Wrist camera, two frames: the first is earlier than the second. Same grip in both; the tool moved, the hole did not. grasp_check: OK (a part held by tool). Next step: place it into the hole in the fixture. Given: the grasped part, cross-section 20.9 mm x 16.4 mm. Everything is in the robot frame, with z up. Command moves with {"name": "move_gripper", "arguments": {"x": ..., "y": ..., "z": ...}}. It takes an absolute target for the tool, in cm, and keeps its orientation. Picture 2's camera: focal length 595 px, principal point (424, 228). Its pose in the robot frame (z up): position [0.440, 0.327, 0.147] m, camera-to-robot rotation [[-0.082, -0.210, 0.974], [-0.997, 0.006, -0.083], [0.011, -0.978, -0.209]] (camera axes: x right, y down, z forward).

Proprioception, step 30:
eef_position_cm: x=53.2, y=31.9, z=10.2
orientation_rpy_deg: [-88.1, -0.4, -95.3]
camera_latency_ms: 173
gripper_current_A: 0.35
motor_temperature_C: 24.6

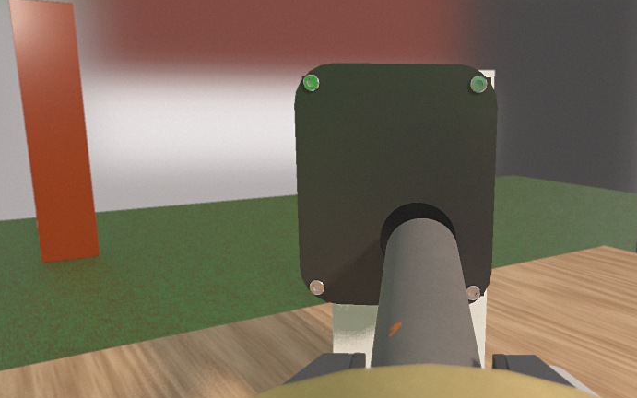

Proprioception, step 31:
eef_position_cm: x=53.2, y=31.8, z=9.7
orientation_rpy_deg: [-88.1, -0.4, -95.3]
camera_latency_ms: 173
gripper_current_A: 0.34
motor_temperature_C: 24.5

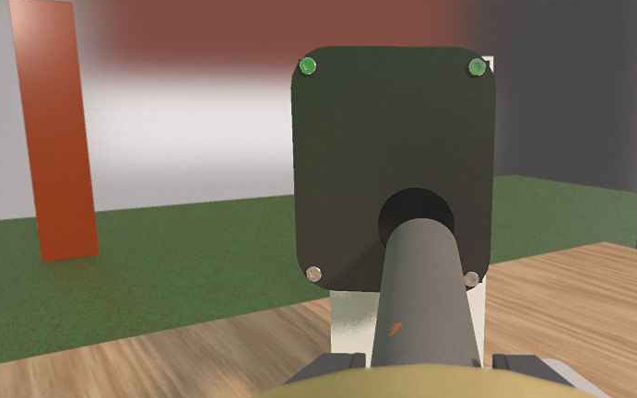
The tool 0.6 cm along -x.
{"name": "move_gripper", "arguments": {"x": 52.6, "y": 31.8, "z": 9.7}}
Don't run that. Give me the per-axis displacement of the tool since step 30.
x=0.0, y=-0.1, z=-0.5
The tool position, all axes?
x=53.2, y=31.8, z=9.7
